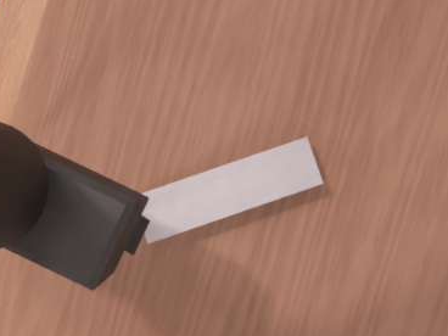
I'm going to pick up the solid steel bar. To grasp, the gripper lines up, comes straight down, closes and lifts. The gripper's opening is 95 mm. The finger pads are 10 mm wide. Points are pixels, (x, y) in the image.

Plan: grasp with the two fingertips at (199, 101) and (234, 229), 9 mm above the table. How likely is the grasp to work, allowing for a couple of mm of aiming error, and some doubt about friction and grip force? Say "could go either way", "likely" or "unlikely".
likely
